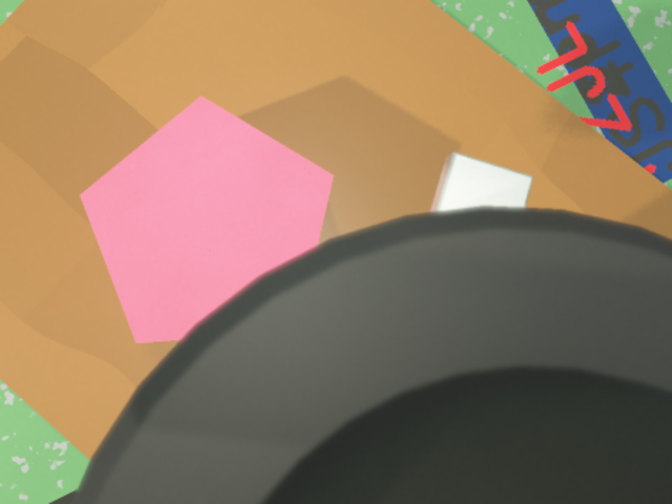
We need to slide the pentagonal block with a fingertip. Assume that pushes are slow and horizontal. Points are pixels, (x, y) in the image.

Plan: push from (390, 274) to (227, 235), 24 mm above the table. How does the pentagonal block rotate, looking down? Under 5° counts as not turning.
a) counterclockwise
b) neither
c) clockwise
b
